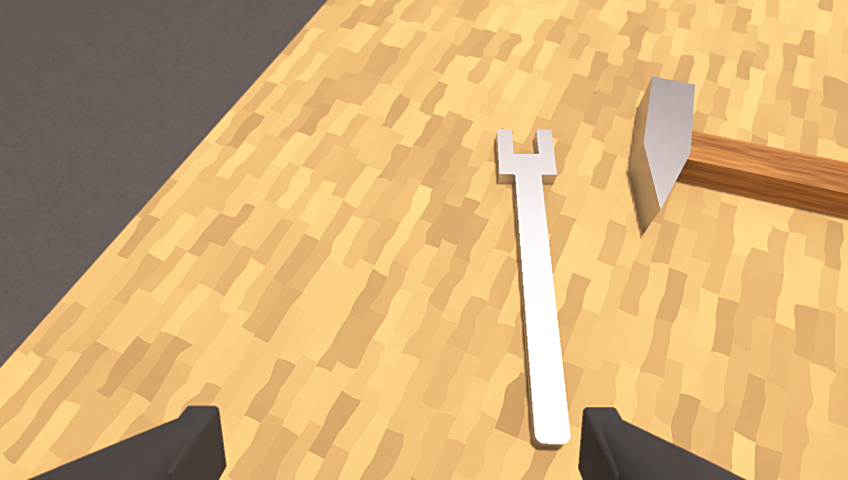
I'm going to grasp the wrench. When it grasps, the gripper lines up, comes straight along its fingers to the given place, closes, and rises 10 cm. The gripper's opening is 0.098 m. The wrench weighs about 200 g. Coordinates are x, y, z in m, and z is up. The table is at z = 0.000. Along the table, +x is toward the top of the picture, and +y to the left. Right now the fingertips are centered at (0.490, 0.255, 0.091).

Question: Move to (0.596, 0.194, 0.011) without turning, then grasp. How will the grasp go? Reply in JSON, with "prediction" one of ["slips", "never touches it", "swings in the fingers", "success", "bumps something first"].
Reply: {"prediction": "success"}
